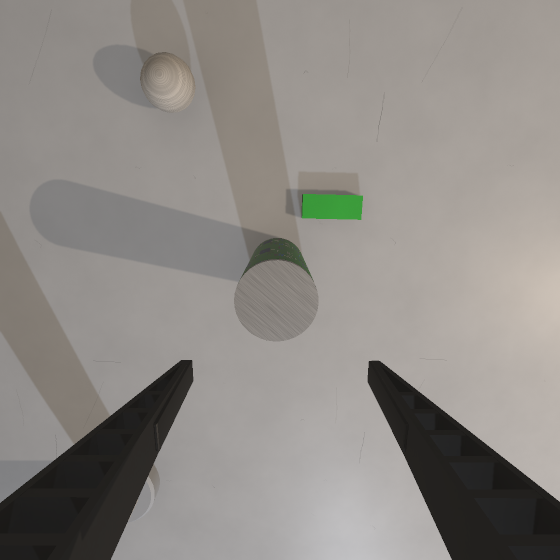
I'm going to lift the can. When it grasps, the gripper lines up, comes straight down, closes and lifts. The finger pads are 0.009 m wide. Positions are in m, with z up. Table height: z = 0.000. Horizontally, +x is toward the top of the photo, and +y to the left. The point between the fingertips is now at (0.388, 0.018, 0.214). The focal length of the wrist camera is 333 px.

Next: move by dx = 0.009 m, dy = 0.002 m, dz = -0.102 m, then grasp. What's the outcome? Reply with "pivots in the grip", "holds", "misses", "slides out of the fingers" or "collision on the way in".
holds

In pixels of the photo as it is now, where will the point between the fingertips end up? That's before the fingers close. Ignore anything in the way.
(277, 285)

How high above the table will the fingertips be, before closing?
0.112 m

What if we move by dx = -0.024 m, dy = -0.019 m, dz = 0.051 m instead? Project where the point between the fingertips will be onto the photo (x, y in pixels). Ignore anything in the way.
(352, 549)

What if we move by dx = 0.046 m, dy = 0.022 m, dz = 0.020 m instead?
(208, 264)

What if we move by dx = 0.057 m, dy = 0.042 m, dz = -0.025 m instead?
(181, 221)

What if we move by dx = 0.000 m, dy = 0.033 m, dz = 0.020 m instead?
(181, 401)
